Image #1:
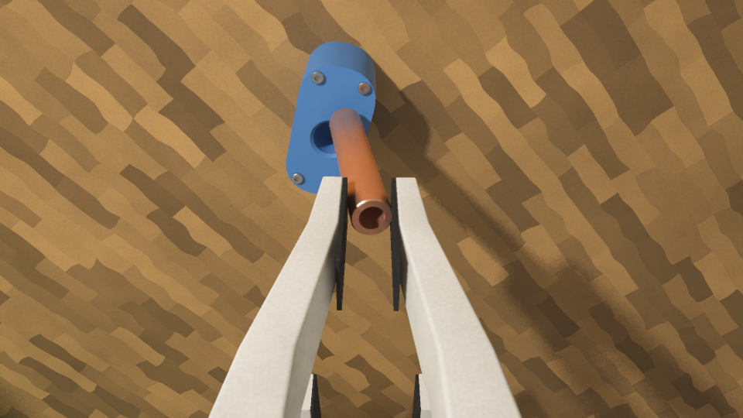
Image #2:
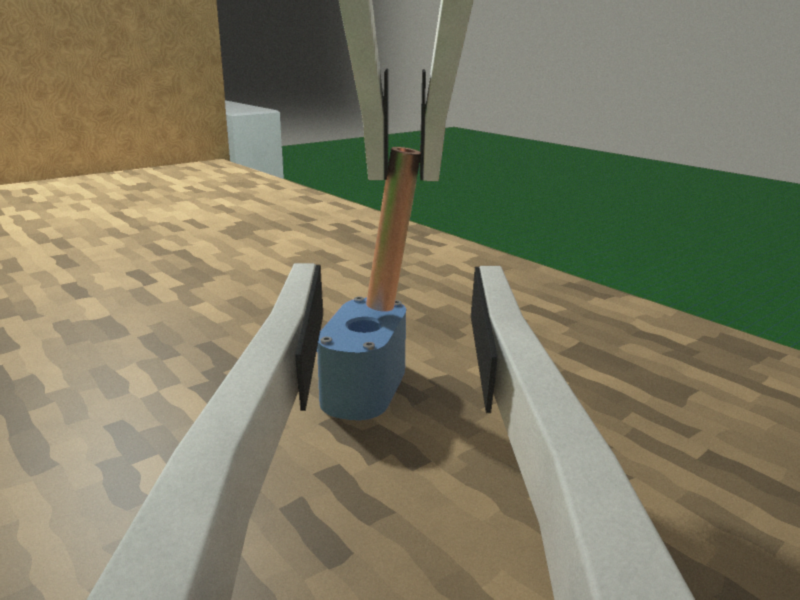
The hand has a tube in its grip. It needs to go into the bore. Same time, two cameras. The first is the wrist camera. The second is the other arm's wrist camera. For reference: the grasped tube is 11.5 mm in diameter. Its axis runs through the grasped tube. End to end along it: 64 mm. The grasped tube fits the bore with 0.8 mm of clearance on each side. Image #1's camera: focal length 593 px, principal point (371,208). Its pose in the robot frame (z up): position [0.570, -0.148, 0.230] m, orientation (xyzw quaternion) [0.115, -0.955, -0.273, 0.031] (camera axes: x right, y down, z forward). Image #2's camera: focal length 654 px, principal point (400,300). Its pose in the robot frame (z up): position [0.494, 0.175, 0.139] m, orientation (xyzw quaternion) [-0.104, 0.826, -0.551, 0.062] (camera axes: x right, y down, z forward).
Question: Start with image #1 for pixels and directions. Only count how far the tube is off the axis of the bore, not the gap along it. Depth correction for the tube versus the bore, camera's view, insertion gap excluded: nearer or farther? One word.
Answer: farther
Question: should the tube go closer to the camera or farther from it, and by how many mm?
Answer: farther from the camera, 9 mm
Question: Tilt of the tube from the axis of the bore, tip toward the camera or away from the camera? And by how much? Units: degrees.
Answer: 1° away
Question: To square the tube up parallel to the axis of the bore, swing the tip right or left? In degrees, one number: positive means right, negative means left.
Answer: 9
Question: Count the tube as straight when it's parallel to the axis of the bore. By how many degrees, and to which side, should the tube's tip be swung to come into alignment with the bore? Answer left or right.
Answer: 9 degrees, right
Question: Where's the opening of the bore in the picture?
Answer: (330,139)
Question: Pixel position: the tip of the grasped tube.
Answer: (345,123)
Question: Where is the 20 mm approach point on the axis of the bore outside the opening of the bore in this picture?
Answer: (326,164)
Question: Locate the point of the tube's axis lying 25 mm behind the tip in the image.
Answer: (354,154)
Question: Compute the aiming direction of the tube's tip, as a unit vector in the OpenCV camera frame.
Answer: [-0.15, -0.52, 0.84]
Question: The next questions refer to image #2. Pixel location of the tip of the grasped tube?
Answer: (380,305)
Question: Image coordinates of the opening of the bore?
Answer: (364,324)
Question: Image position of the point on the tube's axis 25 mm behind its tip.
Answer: (389,247)
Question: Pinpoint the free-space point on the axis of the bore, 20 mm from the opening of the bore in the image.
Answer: (364,277)
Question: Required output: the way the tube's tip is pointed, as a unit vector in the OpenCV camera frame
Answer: [-0.17, 0.91, 0.38]
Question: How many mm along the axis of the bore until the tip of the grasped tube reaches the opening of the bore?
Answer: 5 mm
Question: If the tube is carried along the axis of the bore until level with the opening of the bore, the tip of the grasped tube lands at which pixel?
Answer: (380,315)
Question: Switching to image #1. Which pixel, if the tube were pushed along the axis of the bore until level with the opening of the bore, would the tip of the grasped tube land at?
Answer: (345,117)
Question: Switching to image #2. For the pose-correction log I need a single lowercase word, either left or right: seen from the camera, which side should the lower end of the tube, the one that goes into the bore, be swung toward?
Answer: right
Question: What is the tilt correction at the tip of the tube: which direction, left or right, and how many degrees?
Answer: Right, 9°
